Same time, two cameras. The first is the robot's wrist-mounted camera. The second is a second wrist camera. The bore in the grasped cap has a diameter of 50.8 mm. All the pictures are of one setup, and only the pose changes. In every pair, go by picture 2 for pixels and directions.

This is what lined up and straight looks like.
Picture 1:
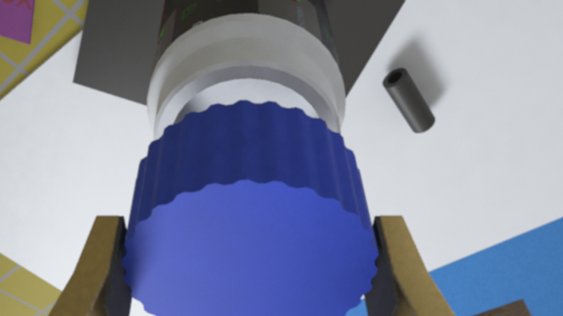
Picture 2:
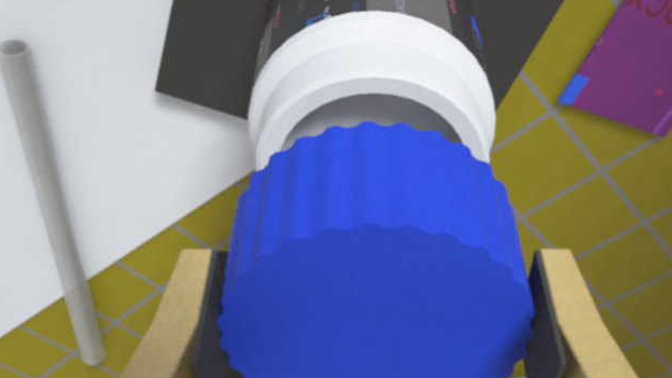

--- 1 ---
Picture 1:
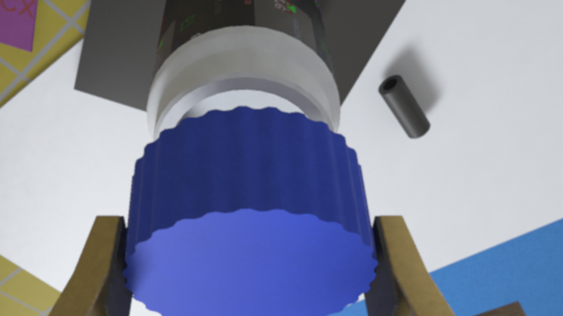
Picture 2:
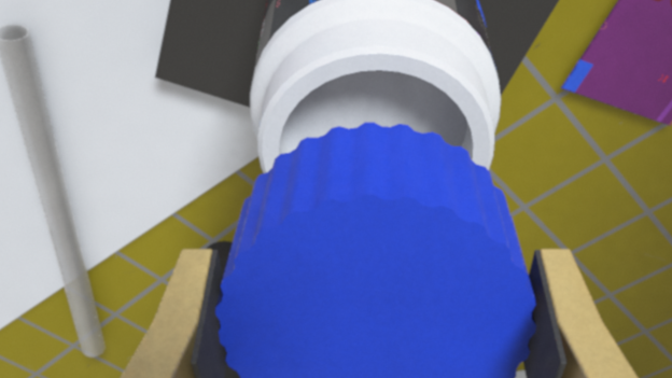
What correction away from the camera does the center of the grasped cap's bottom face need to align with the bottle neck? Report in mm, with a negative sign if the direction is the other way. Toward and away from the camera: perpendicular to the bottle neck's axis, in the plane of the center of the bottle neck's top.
-6.7

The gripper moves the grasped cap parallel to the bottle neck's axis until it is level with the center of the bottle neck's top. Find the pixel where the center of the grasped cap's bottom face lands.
(373, 181)

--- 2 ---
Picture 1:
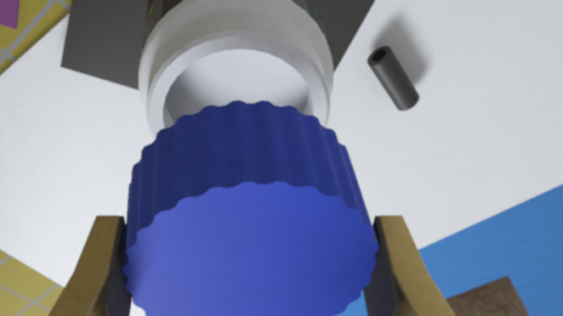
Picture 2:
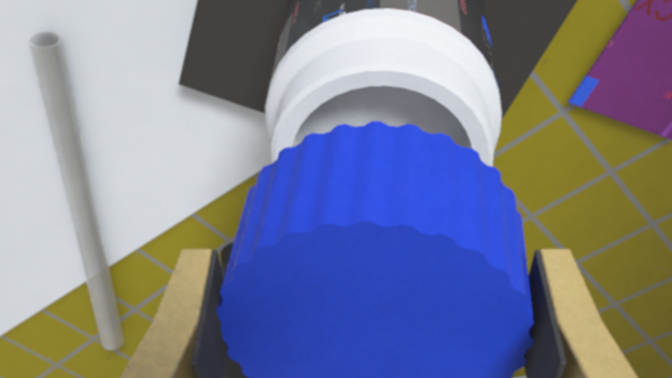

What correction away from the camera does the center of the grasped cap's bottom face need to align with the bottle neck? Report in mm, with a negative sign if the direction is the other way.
3.1

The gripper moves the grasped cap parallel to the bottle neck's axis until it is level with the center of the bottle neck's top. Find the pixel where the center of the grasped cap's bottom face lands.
(383, 154)
